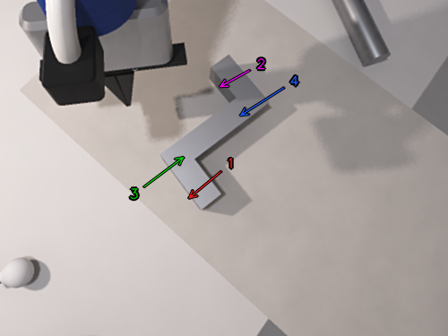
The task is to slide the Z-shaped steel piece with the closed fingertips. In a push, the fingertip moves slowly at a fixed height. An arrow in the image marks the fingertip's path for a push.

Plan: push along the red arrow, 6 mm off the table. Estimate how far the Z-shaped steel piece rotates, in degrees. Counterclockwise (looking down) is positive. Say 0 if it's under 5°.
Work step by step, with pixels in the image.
The push goes from [221, 171] to [189, 197].
In the image, it goes mostly left.
The center of mass is at [214, 131].
The push's line passes below the center of mass.
Pushing left, below the center of mass, turns it clockwise.
Answer: -12
